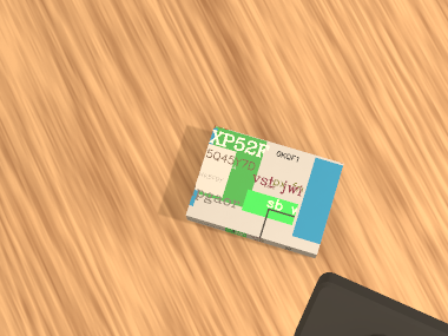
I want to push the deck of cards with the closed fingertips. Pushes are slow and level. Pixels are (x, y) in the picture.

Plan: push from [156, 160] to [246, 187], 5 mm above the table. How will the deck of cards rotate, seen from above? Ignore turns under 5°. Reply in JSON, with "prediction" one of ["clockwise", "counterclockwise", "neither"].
{"prediction": "neither"}
